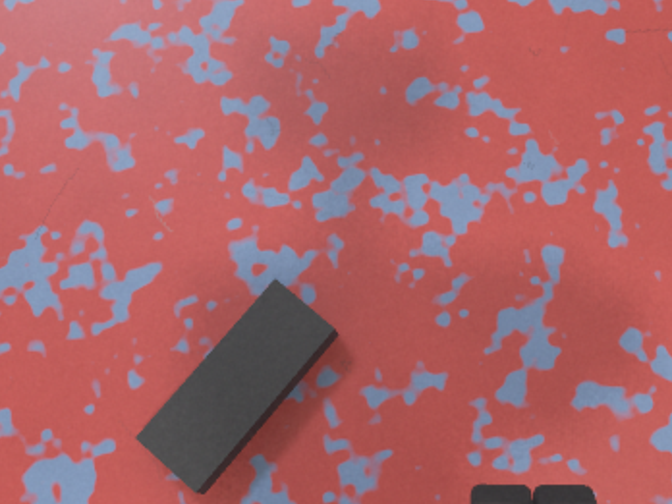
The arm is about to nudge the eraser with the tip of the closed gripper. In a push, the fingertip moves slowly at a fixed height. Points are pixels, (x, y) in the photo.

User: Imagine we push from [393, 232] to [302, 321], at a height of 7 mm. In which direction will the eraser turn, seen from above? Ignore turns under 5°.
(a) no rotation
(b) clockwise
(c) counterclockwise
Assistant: a
